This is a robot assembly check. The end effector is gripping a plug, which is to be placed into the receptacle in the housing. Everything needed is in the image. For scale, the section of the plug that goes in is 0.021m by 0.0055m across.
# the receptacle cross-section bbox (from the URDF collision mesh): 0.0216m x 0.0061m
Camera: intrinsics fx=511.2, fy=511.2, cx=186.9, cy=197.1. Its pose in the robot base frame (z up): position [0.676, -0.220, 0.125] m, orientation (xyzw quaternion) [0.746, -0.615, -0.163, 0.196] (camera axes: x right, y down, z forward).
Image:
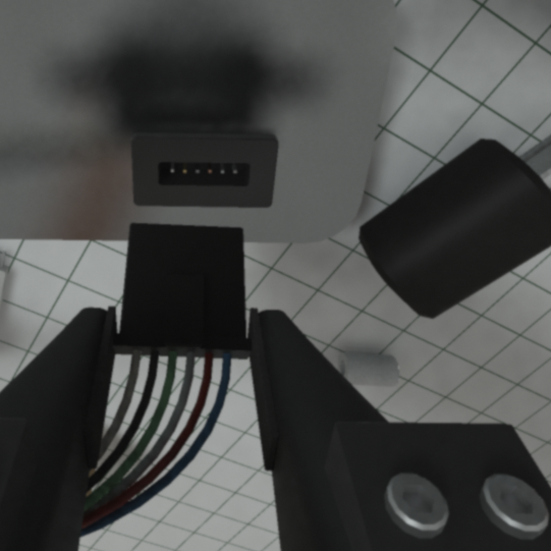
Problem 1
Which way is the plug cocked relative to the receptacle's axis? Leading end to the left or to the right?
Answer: right
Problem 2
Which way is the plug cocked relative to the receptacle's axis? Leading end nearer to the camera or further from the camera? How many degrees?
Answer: 30° nearer
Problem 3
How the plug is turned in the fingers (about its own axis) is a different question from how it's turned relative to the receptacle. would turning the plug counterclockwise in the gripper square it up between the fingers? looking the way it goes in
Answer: yes
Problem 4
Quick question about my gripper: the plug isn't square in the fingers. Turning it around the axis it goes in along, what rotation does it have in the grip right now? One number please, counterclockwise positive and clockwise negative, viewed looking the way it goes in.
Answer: -2°
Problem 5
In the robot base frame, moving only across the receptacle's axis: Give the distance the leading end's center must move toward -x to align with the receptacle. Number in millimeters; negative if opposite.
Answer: +1
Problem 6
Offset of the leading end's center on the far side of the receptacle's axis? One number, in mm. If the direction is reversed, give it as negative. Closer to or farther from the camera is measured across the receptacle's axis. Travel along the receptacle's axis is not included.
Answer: -2
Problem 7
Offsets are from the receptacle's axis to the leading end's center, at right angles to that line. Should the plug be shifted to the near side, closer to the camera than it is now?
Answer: No
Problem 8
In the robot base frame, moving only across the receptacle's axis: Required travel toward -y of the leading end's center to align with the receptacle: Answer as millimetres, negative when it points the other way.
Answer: +4
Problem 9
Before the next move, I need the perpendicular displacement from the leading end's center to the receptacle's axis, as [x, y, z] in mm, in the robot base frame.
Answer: [-1.0, -4.3, 0.0]
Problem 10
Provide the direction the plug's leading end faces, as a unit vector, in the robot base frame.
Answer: [0.50, 0.07, -0.87]
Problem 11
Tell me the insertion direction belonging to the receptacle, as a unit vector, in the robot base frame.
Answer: [0.00, 0.00, -1.00]
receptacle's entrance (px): (203, 174)
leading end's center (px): (186, 230)
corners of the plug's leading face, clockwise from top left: (129, 221), (243, 226), (240, 239), (131, 235)
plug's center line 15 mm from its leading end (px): (183, 308)
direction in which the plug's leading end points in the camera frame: [0.03, -0.86, 0.51]
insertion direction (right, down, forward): [0.00, -0.49, 0.87]
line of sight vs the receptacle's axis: 27°
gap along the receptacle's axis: 27 mm
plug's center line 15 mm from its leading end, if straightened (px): (186, 281)
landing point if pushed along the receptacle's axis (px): (186, 167)
